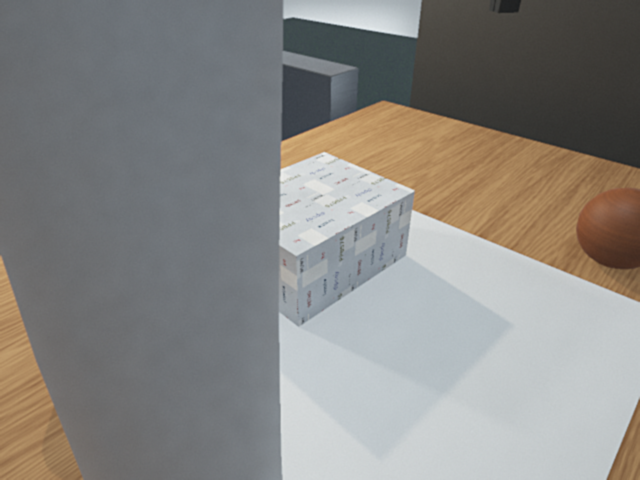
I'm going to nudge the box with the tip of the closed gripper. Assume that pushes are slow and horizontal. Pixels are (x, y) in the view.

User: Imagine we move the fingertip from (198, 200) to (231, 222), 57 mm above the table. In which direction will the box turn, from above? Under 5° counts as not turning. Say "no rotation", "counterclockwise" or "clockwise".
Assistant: counterclockwise
